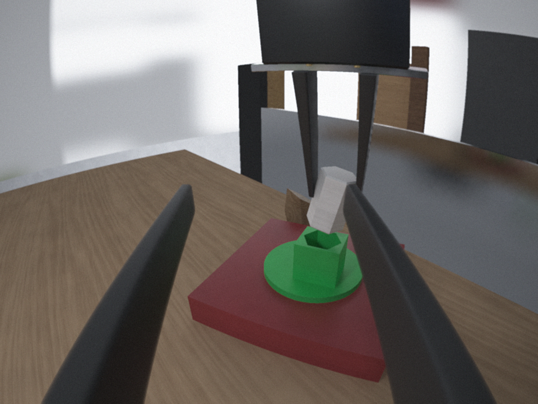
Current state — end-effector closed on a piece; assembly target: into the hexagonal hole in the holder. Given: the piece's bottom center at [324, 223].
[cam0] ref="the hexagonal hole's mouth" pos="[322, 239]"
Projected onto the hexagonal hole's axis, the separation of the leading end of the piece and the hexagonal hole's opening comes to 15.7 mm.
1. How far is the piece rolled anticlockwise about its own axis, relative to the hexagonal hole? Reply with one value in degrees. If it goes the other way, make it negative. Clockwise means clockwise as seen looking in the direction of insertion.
0.5
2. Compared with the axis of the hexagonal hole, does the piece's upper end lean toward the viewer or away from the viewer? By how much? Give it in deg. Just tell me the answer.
2.9 deg toward
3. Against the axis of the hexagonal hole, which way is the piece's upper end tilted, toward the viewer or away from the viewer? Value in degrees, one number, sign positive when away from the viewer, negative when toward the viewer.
-2.9
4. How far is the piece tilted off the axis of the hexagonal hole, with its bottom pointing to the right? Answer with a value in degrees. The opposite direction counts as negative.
-12.5
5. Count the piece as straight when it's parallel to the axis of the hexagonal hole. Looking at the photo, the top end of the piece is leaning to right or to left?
right
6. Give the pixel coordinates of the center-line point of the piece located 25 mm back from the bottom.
[332, 200]
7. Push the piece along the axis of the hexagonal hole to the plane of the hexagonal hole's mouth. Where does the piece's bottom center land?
[322, 238]
